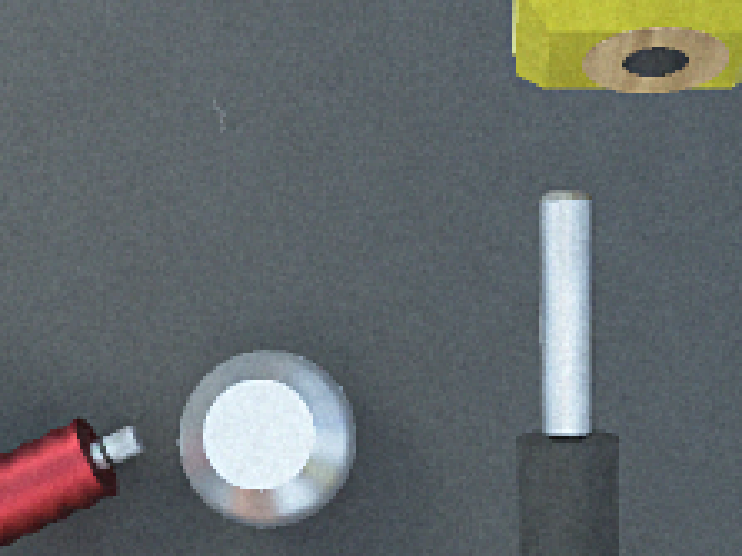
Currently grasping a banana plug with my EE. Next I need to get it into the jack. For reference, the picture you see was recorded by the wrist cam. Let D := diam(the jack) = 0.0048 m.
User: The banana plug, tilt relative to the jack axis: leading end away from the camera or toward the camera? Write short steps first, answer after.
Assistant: If it were straight, the banana plug would be seen about 69° from end-on
It's seen about 90° from end-on
Its rear end leans 90 - 69 = 21° away from the camera, so its leading end points toward the camera
So: Toward
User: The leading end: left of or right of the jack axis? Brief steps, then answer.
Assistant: Leading end at (566, 191), jack at (655, 61)
Gap along the axis ≈ 9.8 mm
Pushed straight in, it lands at (564, 64)
Its miss has a component of 90.8 px left
Scale that way ≈ 13.78 px/mm
Offset = 90.8 / 13.78 = 6.6 mm
So: Left
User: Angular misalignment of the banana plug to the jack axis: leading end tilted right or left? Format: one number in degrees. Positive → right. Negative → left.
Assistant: 1
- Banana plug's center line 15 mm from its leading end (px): (567, 398)
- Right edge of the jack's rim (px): (688, 60)
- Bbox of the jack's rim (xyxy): [622, 46, 688, 76]
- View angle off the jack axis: 64 degrees
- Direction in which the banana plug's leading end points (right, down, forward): [-0.02, -0.98, -0.18]
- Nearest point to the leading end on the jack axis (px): (658, 189)
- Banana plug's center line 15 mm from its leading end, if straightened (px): (568, 396)
